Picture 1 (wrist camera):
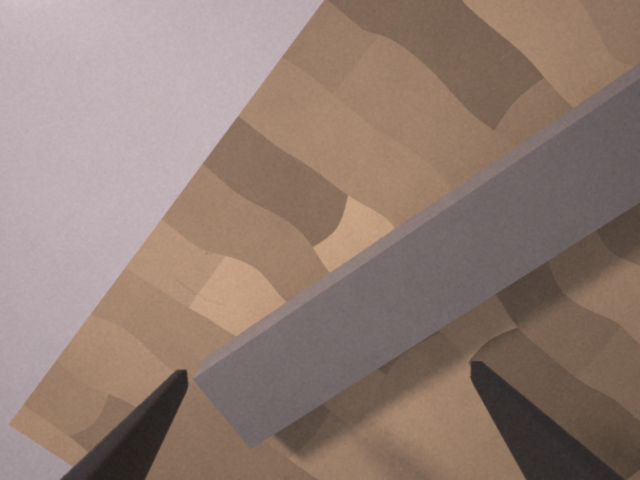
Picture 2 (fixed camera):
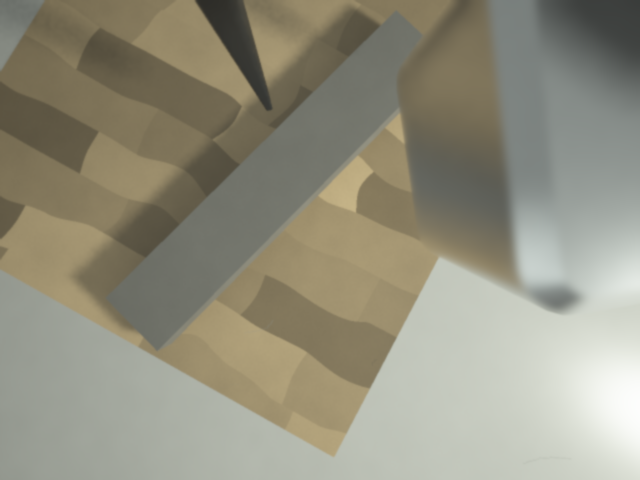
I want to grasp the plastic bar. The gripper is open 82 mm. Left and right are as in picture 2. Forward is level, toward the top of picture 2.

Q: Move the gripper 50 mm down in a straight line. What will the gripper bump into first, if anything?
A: The plastic bar
